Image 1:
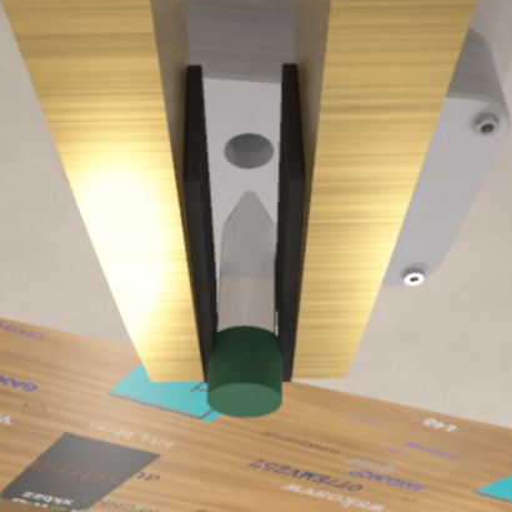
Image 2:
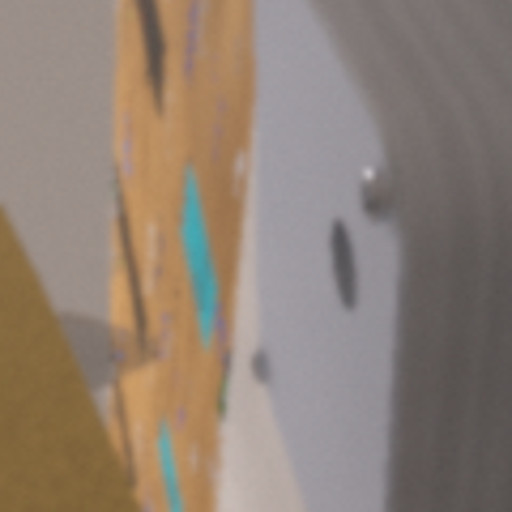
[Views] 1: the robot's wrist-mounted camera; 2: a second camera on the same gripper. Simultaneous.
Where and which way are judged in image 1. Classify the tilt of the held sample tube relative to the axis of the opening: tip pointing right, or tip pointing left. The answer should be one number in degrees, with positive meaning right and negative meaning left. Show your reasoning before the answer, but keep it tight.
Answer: Tip at (250, 194)
30 mm back along its center line: (245, 367)
If it were straight, that would be at (254, 367)
The difference has a component of 8.9 px left
At about 7.66 px/mm, that's 8.9 / 7.66 = 1.2 mm
Its tail end leans asin(1.2 / 30) = 2° that way, so its tip points right
So: 2

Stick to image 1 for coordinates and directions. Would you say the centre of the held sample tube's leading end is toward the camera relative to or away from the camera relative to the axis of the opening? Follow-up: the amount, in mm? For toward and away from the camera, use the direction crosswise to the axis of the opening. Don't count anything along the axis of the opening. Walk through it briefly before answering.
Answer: Image 1: tip at (250, 194), opening at (248, 151)
Image 2: tip at (155, 348), opening at (343, 265)
Let g be the gap along the axis, d the offset away from image 1's camera, and s the offset to the right in image 1
s ≈ 0.0 mm
In image 1 it looks 6.5 mm out along the axis: 0.71 g + 0.7 d = 6.5
In image 2 it looks 16.7 mm out along the axis: 0.98 g + 0.19 d + 0.11 s = 16.7
Solving: g = 19.0 mm, d = -10.0 mm
So: 10.0 mm toward
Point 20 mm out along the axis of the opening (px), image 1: (251, 241)
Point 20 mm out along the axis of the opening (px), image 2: (127, 294)
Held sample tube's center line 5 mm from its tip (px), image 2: (98, 353)
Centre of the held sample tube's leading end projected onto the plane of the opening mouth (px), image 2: (374, 319)
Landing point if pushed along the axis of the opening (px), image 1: (248, 107)

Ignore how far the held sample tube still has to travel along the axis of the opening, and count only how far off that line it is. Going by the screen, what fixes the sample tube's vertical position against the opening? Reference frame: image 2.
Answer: Bring it higher
